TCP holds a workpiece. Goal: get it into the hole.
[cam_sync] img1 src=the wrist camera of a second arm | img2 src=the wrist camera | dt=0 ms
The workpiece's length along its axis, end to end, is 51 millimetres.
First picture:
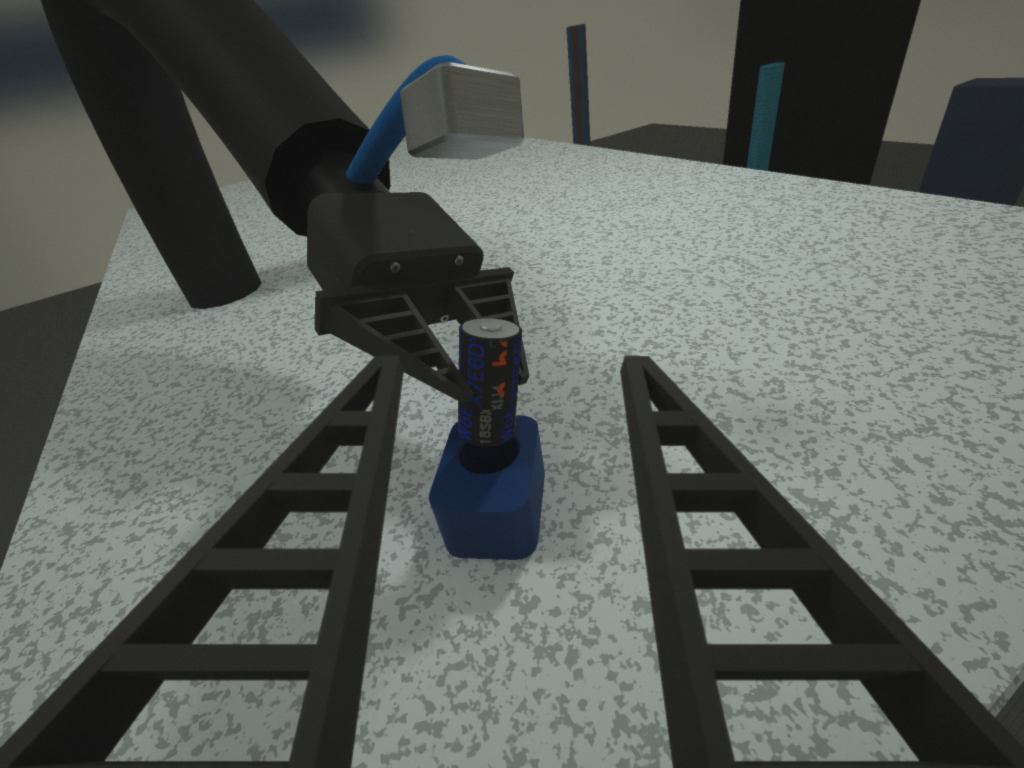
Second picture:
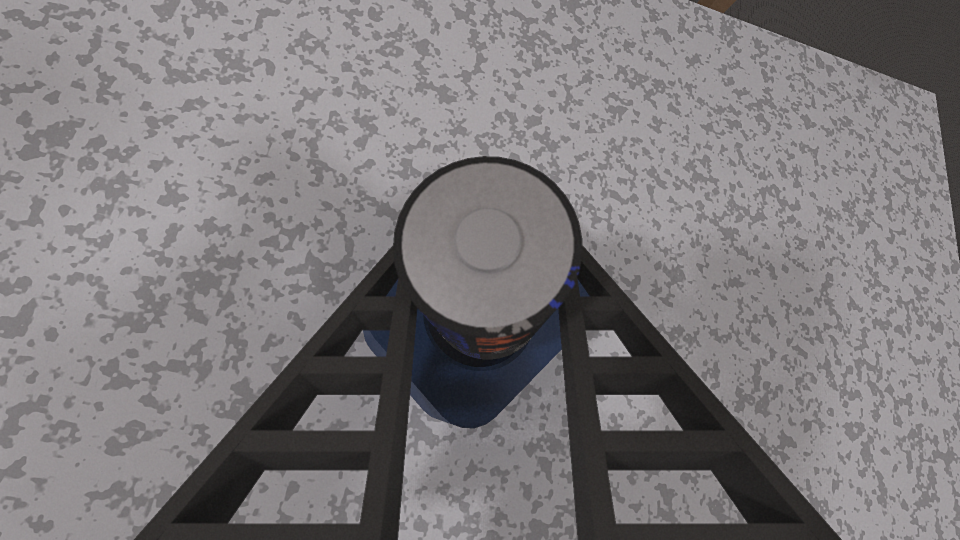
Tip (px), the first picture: (486,431)
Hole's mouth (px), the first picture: (488,450)
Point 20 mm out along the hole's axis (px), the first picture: (480,418)
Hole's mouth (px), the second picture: (480,312)
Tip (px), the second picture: (487,304)
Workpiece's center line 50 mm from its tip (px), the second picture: (487,241)
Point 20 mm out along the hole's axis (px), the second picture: (503,298)
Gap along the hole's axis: 11.2 mm
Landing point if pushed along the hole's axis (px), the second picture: (476,311)
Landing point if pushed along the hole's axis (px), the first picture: (490,449)
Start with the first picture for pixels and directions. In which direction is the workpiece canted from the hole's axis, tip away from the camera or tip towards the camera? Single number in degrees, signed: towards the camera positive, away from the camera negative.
8
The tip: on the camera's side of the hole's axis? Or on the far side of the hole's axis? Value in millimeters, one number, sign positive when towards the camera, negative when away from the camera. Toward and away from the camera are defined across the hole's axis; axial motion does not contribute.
-0.5
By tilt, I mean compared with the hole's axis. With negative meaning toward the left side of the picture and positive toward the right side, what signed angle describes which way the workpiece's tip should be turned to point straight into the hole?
+13°
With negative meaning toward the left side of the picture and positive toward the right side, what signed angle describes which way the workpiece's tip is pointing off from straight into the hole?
-13°
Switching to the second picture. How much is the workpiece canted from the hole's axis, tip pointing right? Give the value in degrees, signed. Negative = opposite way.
15
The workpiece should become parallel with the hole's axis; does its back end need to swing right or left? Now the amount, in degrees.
Right, 15°
